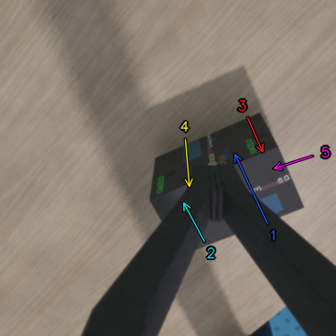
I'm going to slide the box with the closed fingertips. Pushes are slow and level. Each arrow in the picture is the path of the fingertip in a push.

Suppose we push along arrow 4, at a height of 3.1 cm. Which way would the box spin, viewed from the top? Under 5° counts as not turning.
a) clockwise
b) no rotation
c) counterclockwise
c
